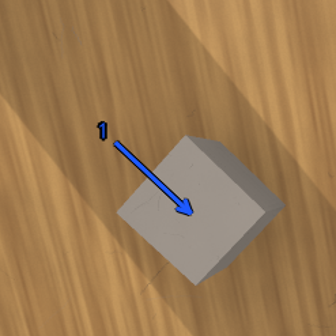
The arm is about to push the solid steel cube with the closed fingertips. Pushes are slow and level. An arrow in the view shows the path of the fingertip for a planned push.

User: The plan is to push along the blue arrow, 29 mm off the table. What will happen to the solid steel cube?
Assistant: It slides, and turns counterclockwise by about 20° (seen from above).
